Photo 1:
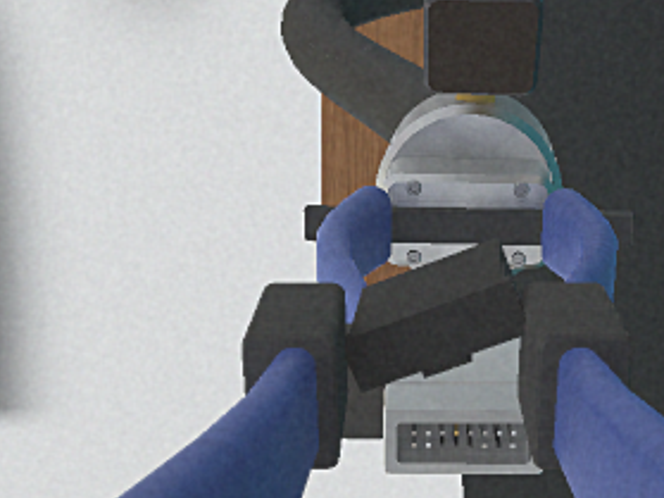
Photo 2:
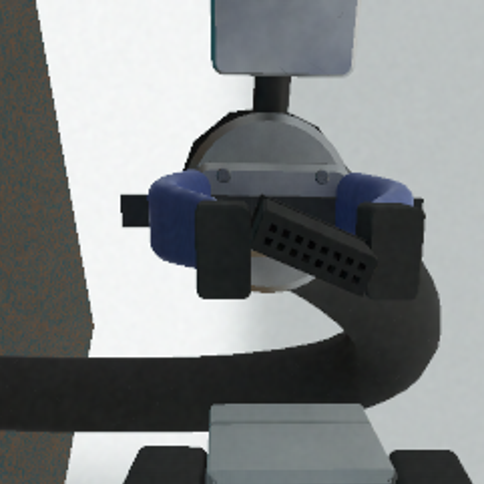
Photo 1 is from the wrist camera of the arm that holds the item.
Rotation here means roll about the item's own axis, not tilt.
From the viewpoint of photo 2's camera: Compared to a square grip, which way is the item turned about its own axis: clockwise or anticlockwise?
Clockwise

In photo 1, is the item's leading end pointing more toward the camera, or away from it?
Away

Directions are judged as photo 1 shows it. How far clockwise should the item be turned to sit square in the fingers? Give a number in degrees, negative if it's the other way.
22

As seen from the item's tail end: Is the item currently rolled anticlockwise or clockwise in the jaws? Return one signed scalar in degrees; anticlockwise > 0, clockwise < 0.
22

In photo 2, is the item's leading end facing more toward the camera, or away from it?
Toward

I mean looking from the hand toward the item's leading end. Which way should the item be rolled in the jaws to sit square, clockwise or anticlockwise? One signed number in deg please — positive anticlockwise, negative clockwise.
-22
